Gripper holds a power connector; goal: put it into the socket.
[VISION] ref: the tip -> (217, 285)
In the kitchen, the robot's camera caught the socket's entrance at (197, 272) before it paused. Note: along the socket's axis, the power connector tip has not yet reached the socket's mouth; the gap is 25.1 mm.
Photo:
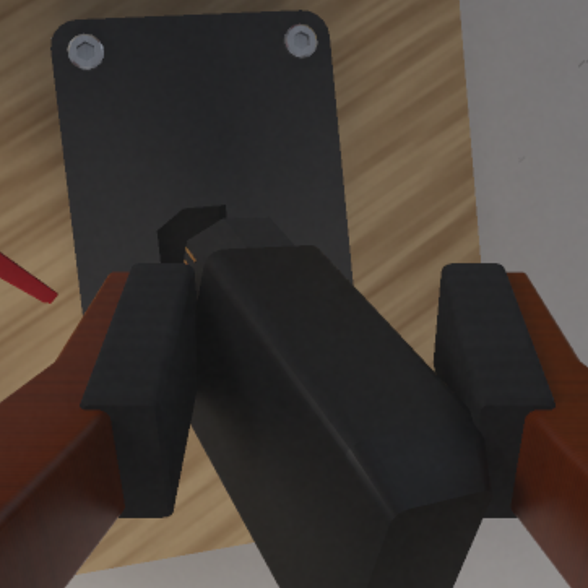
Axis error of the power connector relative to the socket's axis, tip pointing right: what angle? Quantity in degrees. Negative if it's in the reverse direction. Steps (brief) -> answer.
Tip at (217, 285)
50 mm back along its center line: (404, 547)
If it were straight, that would be at (282, 317)
The difference has a component of 145.4 px right
At about 10.52 px/mm, that's 145.4 / 10.52 = 13.8 mm
Its tail end leans asin(13.8 / 50) = 16° that way, so its tip points left
Final answer: -16

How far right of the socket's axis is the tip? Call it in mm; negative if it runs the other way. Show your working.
Tip at (217, 285), socket at (197, 272)
Gap along the axis ≈ 25.1 mm
Pushed straight in, it lands at (201, 277)
Its miss has a component of 3.9 px right
Scale that way ≈ 5.88 px/mm
Offset = 3.9 / 5.88 = 0.7 mm
Final answer: 0.7

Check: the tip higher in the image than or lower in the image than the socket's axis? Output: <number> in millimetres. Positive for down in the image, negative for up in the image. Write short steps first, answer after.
Tip at (217, 285), socket at (197, 272)
Gap along the axis ≈ 25.1 mm
Pushed straight in, it lands at (201, 277)
Its miss has a component of 5.0 px down in the image
Scale that way ≈ 5.84 px/mm
Offset = 5.0 / 5.84 = 0.9 mm
Final answer: 0.9

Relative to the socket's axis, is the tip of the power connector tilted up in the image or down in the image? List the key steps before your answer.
Tip at (217, 285)
50 mm back along its center line: (404, 547)
If it were straight, that would be at (282, 317)
The difference has a component of 257.8 px down in the image
At about 10.74 px/mm, that's 257.8 / 10.74 = 24.0 mm
Its tail end leans asin(24.0 / 50) = 29° that way, so its tip points up in the image
Final answer: up

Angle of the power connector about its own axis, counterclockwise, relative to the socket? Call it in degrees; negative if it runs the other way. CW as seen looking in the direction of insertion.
-8

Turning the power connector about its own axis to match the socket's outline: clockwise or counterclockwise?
counterclockwise

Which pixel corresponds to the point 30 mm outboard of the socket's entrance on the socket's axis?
(216, 280)

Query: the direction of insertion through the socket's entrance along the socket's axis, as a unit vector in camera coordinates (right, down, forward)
[-0.23, -0.05, 0.97]
